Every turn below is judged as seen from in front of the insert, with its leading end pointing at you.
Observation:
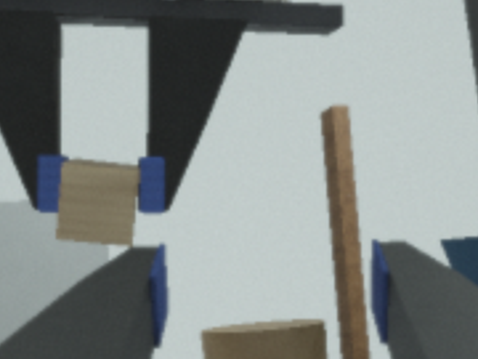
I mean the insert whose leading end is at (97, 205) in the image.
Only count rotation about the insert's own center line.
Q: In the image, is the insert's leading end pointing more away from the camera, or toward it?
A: toward
